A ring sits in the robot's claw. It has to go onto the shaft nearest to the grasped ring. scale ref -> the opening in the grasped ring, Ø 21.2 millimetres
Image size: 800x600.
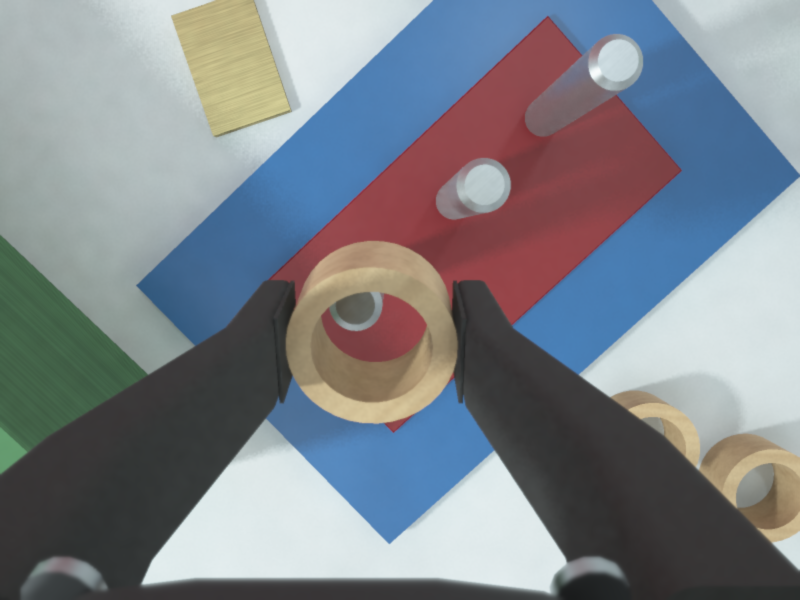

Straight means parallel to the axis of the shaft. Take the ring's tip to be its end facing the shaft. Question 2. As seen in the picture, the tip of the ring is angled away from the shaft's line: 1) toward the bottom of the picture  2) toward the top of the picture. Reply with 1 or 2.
2
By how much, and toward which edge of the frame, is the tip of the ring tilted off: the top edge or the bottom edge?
15° toward the top edge
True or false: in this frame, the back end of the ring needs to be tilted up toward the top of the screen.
True
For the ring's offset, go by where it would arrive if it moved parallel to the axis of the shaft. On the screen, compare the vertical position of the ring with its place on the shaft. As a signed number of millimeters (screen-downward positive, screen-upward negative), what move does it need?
-1.1 mm
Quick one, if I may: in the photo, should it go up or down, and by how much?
Up, 1.1 mm
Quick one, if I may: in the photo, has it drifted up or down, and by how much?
Down, 1.1 mm
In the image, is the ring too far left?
No
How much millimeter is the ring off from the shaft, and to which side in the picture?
4.1 mm to the right
